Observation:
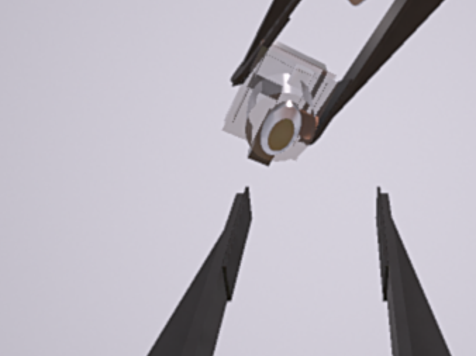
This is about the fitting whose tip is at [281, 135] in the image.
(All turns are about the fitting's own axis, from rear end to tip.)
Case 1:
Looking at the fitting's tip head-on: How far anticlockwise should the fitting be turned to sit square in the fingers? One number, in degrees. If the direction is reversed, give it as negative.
-17.6
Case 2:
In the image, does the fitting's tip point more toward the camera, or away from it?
Toward
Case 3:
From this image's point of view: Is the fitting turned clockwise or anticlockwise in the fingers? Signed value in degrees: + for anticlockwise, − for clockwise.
17.6
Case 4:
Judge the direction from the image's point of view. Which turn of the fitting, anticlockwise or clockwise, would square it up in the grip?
Clockwise
